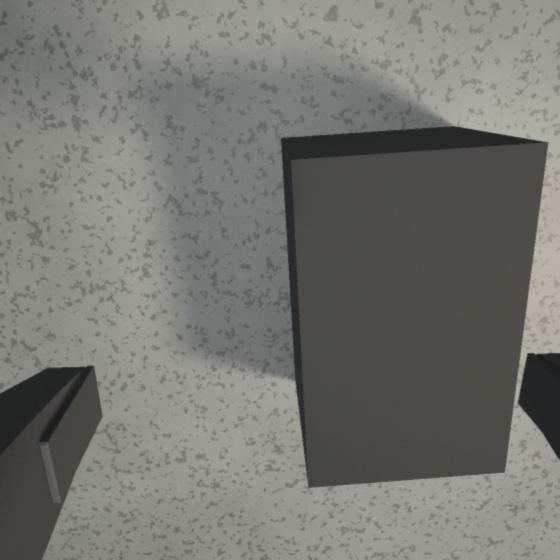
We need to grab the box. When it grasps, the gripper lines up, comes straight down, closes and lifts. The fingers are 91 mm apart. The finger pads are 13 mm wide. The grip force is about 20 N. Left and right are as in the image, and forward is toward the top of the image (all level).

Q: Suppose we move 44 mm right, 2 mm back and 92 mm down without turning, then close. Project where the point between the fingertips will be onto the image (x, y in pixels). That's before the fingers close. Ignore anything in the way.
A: (401, 257)

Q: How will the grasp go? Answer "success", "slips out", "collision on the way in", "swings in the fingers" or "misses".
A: success
